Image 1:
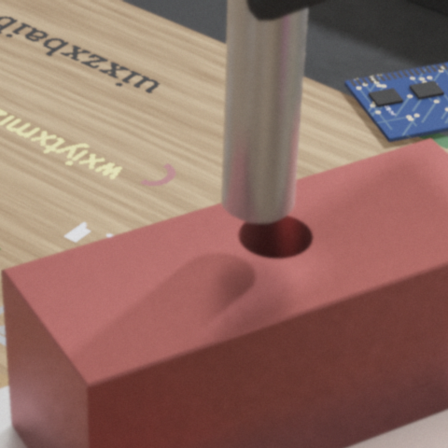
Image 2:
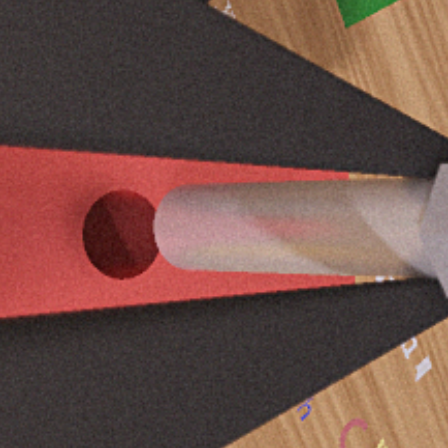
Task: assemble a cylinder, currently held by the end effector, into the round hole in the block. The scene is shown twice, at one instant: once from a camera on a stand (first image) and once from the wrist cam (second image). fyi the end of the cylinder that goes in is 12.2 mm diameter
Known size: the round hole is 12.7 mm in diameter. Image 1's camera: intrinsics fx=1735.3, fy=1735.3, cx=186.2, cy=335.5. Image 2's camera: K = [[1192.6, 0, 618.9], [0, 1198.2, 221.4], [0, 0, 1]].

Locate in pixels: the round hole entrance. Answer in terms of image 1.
(275, 236)

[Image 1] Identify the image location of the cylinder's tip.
(257, 206)

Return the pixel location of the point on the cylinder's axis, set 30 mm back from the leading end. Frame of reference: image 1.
(265, 47)

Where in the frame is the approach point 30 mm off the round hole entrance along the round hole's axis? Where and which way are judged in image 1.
(284, 84)

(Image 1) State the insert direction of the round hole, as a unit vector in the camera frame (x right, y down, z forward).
[-0.02, 0.76, 0.65]

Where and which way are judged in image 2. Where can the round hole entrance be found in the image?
(123, 234)

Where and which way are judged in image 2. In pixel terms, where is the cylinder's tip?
(186, 226)

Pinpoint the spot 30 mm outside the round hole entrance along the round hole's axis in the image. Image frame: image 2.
(268, 235)

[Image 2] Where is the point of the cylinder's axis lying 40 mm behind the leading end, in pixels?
(396, 227)

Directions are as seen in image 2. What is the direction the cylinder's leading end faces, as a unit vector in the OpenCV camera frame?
[-0.84, 0.00, 0.54]

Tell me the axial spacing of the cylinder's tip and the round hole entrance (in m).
0.008 m

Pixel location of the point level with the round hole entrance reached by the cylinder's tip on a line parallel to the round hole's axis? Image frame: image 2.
(149, 226)

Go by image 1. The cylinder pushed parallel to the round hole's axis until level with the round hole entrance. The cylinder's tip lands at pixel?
(255, 245)

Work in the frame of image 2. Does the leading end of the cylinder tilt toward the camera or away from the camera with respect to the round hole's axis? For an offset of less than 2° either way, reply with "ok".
ok

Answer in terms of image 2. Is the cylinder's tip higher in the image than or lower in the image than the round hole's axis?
Higher

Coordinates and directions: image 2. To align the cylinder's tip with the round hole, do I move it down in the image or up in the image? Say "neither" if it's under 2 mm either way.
neither

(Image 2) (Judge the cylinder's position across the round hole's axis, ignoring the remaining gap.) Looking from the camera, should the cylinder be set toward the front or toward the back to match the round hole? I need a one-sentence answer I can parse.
It should be set toward the front.

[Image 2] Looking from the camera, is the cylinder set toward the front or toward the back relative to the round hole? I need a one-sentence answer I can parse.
It is set toward the back.
